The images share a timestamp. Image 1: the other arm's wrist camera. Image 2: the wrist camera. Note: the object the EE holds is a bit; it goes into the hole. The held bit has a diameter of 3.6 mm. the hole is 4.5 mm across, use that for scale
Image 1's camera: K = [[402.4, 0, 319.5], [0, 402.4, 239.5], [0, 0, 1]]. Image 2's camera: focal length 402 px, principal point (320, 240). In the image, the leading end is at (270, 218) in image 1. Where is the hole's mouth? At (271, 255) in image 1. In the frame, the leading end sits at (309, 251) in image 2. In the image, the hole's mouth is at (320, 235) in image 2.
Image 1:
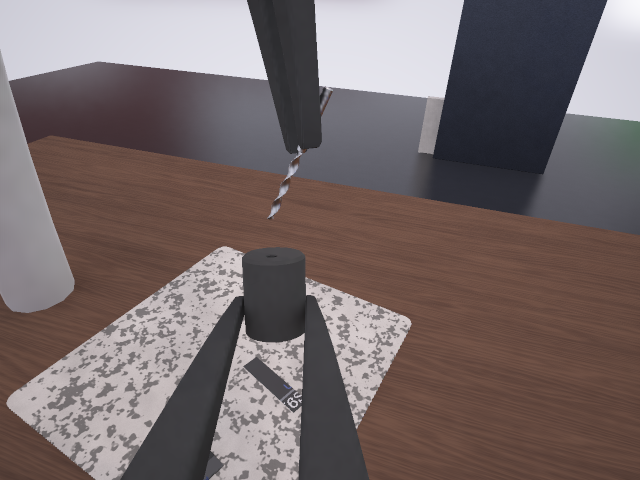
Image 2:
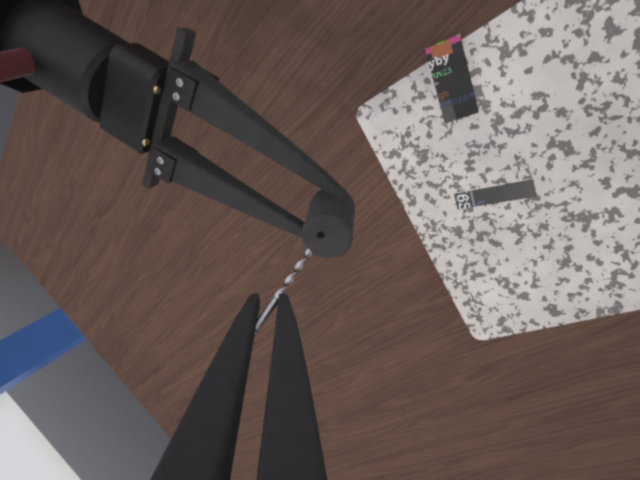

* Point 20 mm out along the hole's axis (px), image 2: (316, 256)
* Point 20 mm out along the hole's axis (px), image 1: (269, 210)
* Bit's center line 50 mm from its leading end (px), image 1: (321, 104)
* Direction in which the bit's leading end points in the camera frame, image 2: [0.48, -0.69, 0.53]

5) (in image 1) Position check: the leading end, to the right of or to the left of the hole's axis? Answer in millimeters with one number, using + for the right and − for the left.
+0.1

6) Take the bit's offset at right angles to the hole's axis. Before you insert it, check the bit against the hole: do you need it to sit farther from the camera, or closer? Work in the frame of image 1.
Farther

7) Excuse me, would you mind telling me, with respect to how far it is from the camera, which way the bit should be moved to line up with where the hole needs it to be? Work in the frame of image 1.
Farther from the camera
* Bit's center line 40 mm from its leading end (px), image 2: (265, 314)
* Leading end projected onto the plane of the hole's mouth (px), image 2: (314, 233)
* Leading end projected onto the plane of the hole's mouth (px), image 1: (271, 258)

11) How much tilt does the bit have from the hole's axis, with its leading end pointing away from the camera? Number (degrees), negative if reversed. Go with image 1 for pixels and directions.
+18

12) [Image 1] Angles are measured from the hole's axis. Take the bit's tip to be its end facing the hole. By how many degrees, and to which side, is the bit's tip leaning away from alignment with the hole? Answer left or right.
23 degrees, left

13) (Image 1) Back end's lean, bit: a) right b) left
a

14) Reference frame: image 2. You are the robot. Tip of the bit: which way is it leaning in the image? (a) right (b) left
a

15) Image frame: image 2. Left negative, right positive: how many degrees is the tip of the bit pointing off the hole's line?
19°
